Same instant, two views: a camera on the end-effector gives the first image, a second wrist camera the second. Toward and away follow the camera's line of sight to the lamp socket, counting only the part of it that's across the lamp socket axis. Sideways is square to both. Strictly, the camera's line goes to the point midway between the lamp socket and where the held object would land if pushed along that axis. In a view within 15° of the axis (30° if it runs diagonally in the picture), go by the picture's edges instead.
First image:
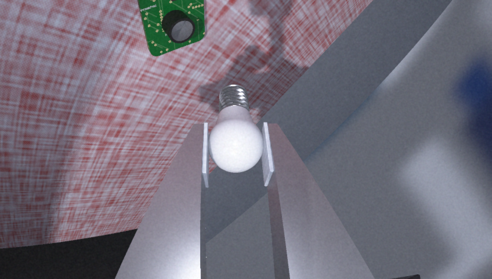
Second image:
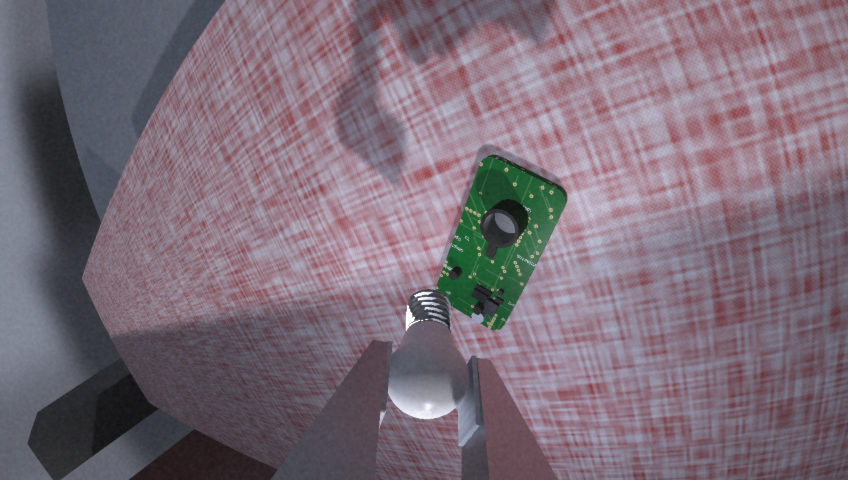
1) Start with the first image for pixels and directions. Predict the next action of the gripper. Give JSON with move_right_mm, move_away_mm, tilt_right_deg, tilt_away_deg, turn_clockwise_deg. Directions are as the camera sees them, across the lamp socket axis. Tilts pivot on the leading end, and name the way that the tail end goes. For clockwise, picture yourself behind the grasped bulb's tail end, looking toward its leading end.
{"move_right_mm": 1.2, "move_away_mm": 0.5, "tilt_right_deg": 26, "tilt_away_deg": 17, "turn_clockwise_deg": 0}
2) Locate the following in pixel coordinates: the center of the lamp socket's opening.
[182, 31]
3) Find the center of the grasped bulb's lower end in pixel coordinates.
[233, 93]
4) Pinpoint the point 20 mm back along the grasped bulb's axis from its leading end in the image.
[234, 127]
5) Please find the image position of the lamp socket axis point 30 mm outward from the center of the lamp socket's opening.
[202, 54]
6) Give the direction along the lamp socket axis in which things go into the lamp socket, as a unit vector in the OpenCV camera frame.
[-0.56, -0.73, 0.40]
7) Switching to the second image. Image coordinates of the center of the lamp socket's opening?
[499, 228]
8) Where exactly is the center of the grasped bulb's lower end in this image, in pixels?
[429, 303]
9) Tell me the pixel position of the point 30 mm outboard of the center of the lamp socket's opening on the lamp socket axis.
[471, 256]
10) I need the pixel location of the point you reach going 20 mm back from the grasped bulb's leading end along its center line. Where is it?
[427, 352]
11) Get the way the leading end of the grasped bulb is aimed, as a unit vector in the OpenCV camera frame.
[0.03, -0.60, 0.80]
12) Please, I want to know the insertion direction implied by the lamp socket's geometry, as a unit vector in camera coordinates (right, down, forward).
[0.51, -0.38, 0.77]
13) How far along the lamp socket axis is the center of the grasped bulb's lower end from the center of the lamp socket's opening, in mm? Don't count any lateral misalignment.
65.3 mm
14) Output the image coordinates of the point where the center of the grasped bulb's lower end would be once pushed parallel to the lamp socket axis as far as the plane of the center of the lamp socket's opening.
[501, 230]
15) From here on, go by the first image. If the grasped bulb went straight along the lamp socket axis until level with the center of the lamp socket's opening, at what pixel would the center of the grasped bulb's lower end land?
[180, 31]
